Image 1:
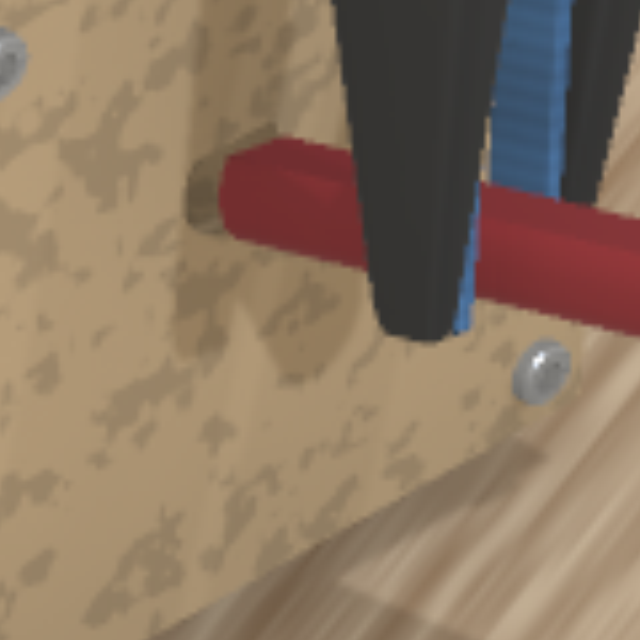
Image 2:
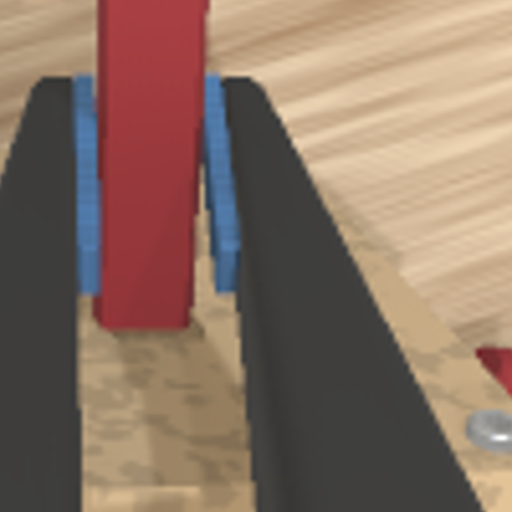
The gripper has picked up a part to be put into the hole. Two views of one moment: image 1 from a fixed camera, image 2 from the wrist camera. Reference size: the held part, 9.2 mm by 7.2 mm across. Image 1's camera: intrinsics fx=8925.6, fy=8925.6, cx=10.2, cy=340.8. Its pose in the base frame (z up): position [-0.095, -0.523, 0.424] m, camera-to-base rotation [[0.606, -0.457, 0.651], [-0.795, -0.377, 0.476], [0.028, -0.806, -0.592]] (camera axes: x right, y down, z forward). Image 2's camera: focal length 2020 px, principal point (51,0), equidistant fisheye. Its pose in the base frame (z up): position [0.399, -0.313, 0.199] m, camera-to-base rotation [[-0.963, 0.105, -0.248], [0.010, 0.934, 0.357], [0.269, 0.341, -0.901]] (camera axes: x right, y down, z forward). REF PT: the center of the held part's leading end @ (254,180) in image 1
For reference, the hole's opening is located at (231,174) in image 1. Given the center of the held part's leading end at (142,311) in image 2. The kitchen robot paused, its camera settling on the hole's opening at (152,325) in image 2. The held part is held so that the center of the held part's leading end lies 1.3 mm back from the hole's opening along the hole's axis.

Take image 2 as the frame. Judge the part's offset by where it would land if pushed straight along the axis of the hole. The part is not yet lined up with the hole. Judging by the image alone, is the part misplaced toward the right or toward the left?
Toward the left
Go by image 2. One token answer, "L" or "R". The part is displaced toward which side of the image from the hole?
L
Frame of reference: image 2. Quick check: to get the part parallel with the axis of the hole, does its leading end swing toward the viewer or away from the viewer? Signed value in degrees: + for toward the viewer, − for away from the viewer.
14
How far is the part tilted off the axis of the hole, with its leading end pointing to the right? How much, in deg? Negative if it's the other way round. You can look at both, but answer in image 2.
7
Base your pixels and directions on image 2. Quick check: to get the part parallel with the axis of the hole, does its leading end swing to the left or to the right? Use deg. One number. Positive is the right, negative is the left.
-7
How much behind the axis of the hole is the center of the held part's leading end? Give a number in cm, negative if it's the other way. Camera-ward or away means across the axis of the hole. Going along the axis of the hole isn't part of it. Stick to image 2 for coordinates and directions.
-0.02
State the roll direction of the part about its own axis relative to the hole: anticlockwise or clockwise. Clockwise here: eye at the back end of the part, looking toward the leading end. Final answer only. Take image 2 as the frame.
clockwise
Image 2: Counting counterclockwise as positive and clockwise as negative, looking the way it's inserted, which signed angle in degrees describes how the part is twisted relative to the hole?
-15°
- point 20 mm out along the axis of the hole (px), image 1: (424,295)
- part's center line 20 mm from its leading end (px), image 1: (482,234)
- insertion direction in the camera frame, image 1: [-0.68, -0.45, 0.58]
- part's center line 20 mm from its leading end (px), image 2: (149,133)
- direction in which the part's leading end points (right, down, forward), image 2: [0.00, 0.85, 0.52]
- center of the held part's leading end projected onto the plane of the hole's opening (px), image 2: (140,324)
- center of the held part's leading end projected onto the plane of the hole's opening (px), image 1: (242,172)
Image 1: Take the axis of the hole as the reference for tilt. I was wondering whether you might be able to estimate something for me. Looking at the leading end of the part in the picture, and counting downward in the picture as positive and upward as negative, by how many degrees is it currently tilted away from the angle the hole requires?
+16°
